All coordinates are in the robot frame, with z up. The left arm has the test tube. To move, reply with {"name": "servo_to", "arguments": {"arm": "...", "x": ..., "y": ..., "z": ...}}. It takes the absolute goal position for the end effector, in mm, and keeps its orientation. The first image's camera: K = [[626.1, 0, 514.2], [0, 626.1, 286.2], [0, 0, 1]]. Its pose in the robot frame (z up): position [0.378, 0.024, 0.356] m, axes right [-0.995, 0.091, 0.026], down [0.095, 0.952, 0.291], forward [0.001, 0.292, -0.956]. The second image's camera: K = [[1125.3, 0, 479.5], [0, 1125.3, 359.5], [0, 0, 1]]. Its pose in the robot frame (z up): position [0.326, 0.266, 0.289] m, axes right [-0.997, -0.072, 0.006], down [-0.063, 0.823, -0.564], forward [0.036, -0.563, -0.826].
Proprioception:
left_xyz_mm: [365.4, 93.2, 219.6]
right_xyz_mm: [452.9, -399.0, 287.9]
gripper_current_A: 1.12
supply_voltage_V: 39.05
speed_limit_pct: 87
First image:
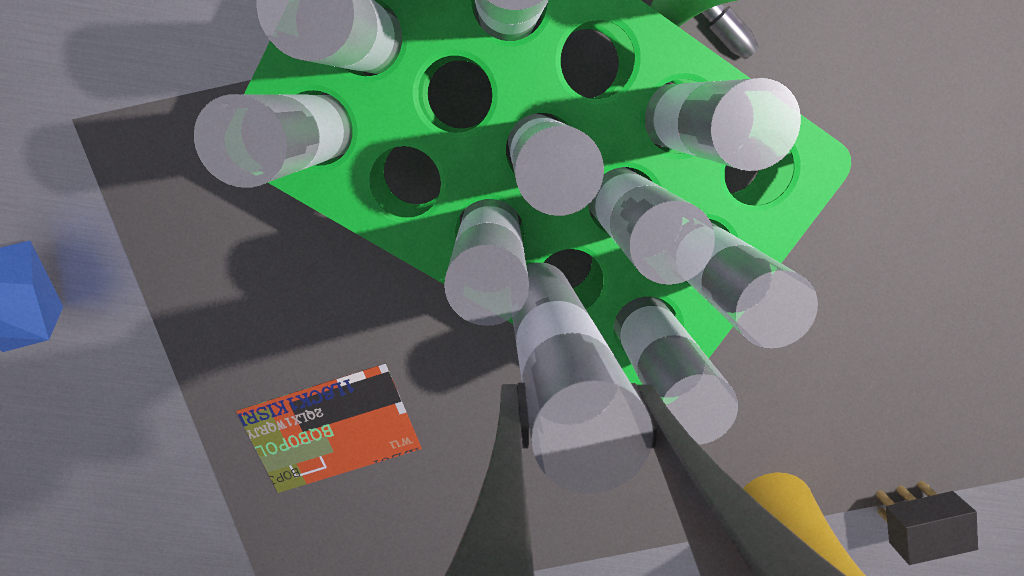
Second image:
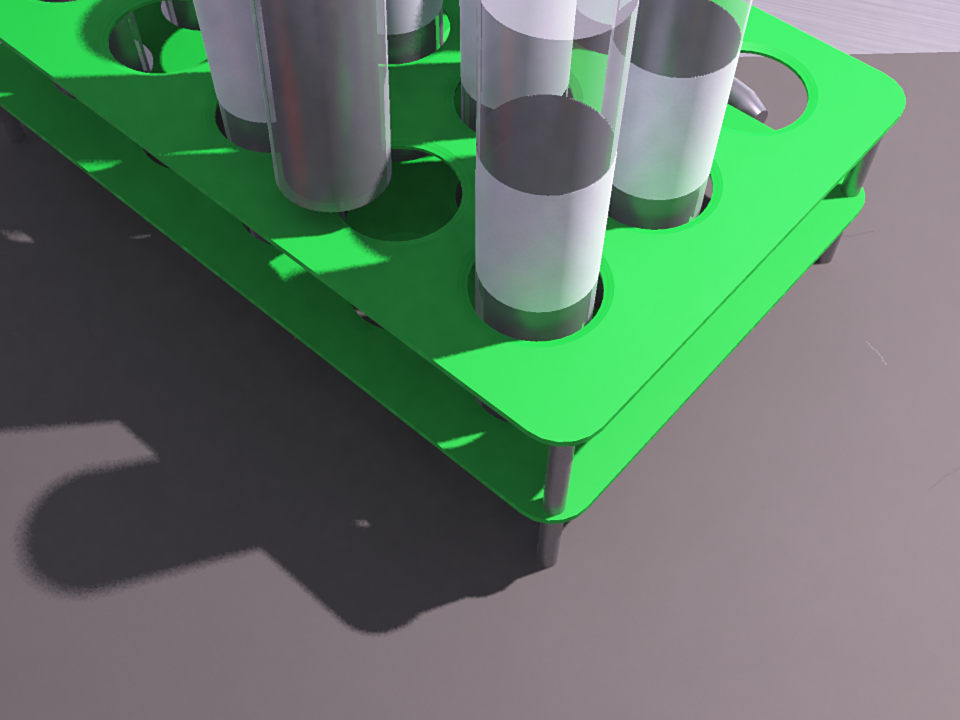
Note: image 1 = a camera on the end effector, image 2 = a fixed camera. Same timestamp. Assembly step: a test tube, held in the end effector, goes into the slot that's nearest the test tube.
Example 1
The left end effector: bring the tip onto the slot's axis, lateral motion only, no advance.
{"name": "servo_to", "arguments": {"arm": "left", "x": 352.0, "y": 91.9, "z": 219.6}}

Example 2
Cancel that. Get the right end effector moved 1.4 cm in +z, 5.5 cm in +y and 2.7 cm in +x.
{"name": "servo_to", "arguments": {"arm": "right", "x": 479.9, "y": -344.0, "z": 301.9}}
